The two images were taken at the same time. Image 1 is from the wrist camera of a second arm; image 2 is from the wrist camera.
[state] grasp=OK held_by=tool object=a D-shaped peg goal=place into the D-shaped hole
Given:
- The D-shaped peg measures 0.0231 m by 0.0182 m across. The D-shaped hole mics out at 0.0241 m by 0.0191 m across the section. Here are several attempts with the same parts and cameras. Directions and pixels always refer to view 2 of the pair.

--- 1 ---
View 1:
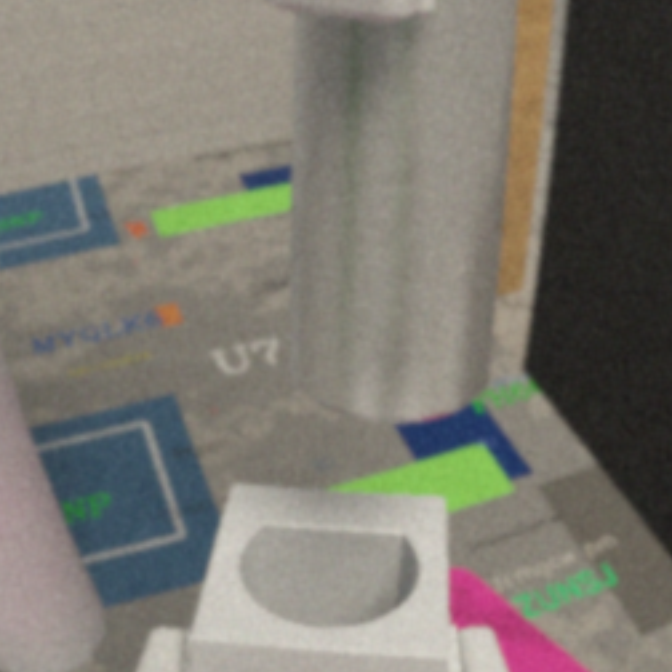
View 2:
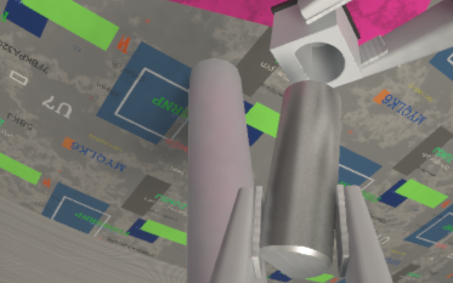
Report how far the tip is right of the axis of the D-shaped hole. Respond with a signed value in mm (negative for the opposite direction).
-2.7

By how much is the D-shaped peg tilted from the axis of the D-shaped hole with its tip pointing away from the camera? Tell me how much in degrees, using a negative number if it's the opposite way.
-1.8

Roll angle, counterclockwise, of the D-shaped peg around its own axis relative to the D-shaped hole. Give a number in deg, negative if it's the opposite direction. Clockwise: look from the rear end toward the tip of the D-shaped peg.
3.8
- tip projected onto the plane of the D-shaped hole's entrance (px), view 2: [311, 54]
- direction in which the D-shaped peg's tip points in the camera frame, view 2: [0.14, -0.62, 0.77]

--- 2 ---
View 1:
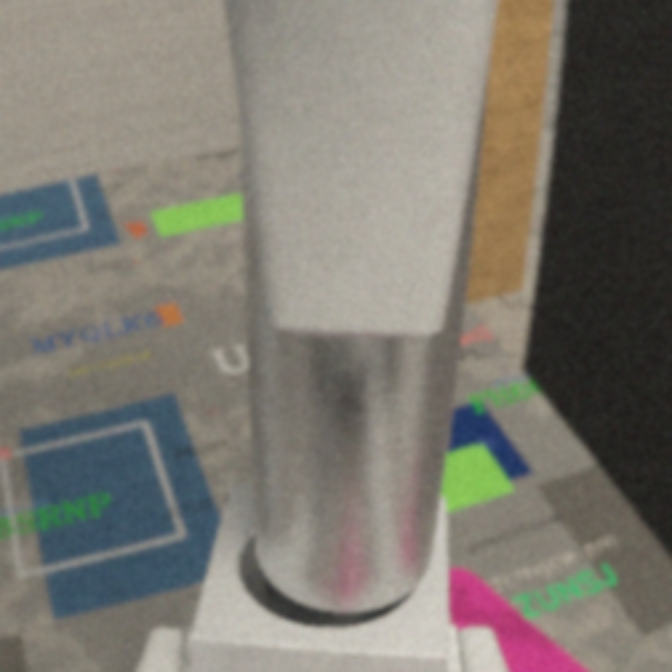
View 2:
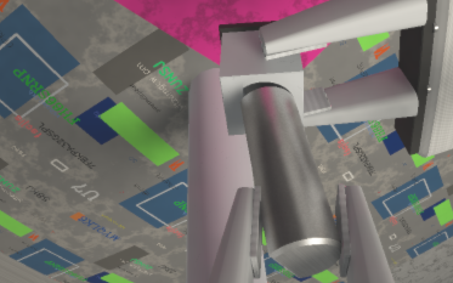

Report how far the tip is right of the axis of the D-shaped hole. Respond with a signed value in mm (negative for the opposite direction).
0.9

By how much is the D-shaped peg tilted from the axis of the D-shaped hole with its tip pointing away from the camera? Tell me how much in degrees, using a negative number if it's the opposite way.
0.6

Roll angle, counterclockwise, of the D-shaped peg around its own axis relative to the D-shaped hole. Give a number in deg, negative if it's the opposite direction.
24.0
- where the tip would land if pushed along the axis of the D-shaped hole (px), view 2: [265, 102]
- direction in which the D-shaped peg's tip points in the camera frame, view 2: [-0.18, -0.55, 0.81]

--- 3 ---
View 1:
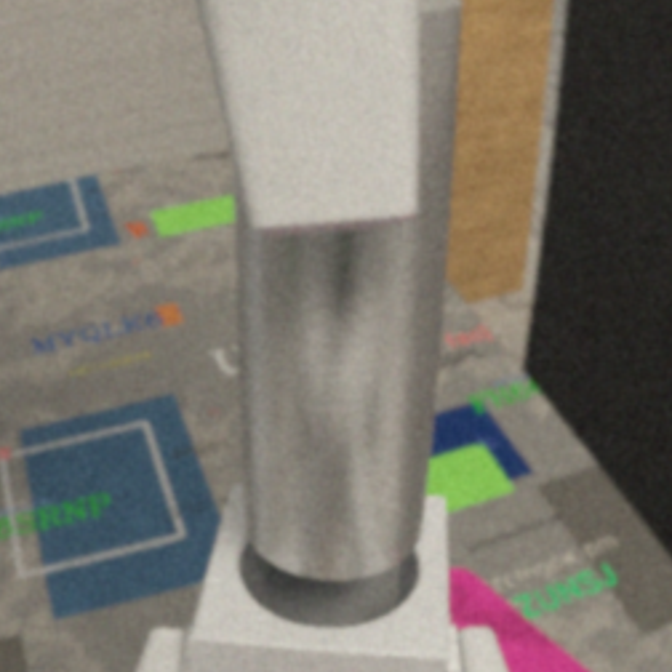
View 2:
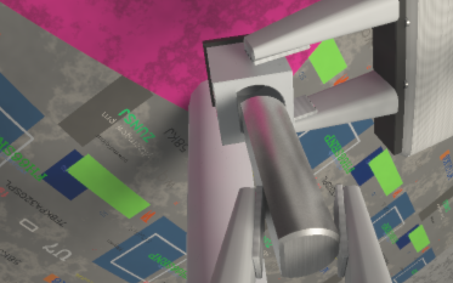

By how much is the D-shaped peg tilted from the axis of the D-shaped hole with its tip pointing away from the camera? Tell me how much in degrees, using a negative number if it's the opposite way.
0.0

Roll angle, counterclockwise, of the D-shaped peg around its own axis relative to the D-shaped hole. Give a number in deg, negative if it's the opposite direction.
0.0
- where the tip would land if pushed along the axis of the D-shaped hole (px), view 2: [255, 109]
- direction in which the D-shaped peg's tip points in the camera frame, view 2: [-0.22, -0.45, 0.87]

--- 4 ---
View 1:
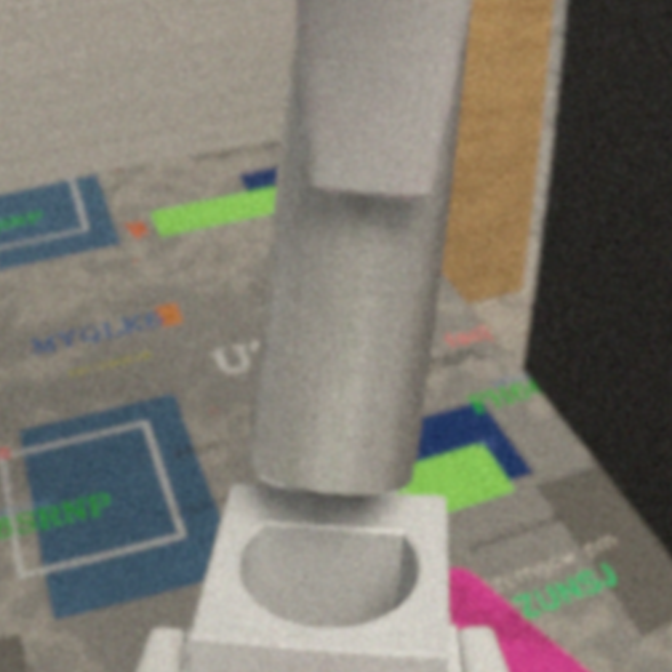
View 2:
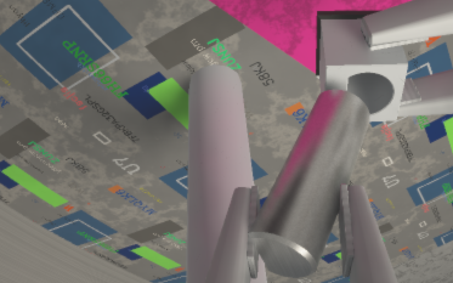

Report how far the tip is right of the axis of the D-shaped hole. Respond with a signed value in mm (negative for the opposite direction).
-9.7

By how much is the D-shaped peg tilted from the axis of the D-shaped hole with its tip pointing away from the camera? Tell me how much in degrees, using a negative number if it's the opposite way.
8.5

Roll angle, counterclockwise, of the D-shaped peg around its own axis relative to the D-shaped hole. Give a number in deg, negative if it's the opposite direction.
16.0
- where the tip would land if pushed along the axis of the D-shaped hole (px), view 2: [339, 98]
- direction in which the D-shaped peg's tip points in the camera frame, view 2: [0.37, -0.52, 0.77]
